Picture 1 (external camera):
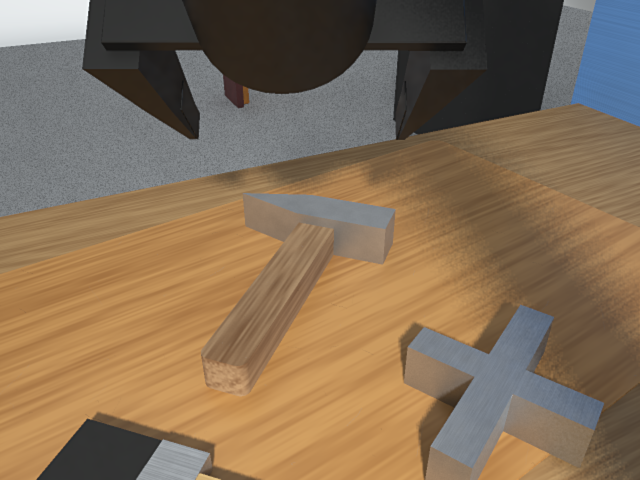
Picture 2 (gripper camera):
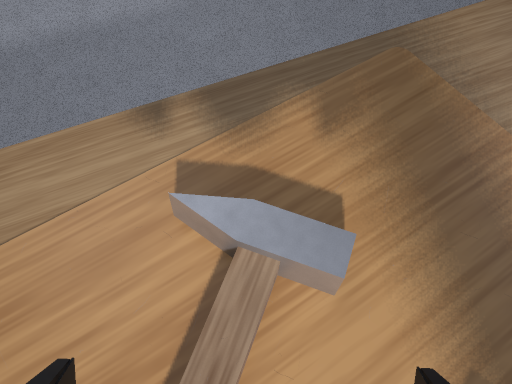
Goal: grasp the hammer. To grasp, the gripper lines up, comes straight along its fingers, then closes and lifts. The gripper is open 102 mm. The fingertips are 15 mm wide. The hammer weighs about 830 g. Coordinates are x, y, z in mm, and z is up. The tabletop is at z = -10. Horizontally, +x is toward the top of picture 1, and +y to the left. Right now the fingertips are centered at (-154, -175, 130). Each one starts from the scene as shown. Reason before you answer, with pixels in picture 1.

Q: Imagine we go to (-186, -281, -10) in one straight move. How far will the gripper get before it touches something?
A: Path of the gripper's tip: (297, 126) to (476, 365)
Height above the table: 140 mm to 0 mm
After 136 mm, a finger hits the cross-shaped solid steel block at (528, 328).
Answer: About 136 mm

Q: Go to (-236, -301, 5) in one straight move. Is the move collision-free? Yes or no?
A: Path of the gripper's tip: (297, 126) to (542, 415)
Height above the table: 140 mm to 15 mm
After 188 mm, a finger hits the cross-shaped solid steel block at (441, 429).
Answer: No
